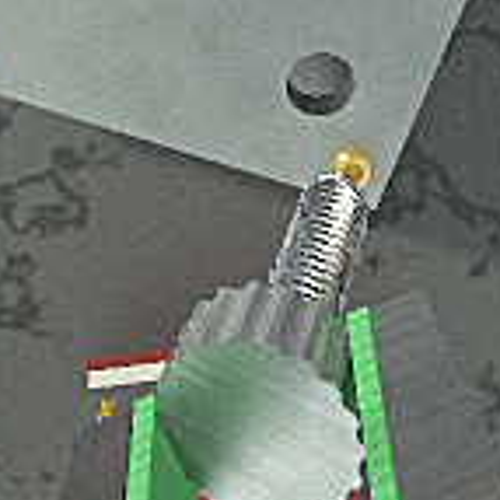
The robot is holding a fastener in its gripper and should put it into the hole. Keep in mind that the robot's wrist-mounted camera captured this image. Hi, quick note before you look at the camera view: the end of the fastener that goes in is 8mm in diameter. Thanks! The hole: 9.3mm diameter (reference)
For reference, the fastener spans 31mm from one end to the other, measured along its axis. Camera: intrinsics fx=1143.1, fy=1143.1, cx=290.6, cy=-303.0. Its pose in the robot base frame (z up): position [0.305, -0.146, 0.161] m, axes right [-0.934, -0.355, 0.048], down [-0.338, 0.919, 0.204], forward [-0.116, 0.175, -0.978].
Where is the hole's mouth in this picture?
[320, 84]
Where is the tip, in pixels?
[336, 203]
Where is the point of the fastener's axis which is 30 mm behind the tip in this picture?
[260, 423]
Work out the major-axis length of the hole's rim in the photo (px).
69 px
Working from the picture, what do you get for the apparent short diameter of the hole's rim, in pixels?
62 px
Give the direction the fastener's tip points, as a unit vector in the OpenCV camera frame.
[0.26, -0.22, 0.94]
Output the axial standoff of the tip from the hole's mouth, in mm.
25 mm
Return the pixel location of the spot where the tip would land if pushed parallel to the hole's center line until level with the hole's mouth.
[320, 84]
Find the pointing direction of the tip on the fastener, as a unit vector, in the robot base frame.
[-0.28, -0.13, -0.95]
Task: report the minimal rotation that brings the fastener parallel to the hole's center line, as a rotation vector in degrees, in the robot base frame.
[8, -16, 0]
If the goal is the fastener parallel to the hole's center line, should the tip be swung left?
yes
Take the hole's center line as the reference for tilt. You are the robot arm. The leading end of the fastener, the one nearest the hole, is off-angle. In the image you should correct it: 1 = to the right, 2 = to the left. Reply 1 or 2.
2
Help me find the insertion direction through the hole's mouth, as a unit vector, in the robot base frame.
[0.00, 0.00, -1.00]
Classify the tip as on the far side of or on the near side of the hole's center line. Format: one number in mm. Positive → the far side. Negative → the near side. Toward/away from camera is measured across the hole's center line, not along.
0
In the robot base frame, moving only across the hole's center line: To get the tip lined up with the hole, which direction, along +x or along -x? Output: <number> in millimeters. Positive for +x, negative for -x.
0
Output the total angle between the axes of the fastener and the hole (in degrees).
18°
